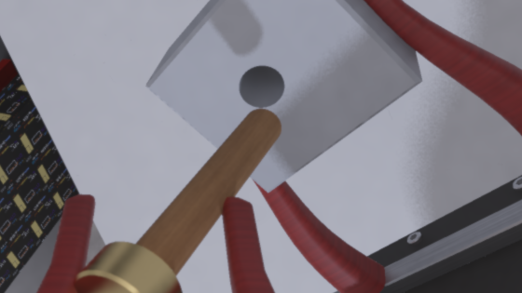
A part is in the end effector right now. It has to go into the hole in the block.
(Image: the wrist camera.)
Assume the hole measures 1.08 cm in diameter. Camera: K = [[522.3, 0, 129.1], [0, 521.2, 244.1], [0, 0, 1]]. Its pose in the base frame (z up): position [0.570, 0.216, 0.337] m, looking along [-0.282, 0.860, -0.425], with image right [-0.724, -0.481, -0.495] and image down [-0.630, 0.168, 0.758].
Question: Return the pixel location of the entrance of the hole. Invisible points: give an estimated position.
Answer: (261, 87)

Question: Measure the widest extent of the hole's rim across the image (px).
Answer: 46

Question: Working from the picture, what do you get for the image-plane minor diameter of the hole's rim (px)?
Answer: 42

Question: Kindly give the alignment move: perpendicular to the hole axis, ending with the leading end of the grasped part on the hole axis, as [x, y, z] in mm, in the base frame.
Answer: [2.6, 0.6, 0.2]

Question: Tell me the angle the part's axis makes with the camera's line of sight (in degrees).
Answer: 33

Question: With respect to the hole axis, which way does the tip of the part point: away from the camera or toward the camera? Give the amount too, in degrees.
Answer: 1° toward

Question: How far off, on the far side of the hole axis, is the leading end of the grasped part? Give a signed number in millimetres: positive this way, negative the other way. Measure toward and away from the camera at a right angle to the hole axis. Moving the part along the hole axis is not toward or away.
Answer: 1

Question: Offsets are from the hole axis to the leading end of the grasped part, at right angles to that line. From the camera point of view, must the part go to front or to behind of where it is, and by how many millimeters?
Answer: To front, 1 mm

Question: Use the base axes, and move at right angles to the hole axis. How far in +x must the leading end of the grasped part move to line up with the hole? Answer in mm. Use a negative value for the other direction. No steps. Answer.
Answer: 3

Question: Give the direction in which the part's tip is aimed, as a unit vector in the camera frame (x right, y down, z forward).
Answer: [0.52, -0.59, 0.62]

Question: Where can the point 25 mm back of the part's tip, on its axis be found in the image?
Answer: (215, 185)

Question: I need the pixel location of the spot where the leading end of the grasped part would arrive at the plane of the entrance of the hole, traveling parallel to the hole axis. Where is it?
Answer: (270, 93)

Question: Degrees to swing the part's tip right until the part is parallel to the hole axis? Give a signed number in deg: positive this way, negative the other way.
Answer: -14

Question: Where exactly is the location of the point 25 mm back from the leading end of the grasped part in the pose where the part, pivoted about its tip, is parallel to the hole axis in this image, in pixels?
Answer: (247, 192)

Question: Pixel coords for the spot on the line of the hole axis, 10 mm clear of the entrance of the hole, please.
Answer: (256, 106)
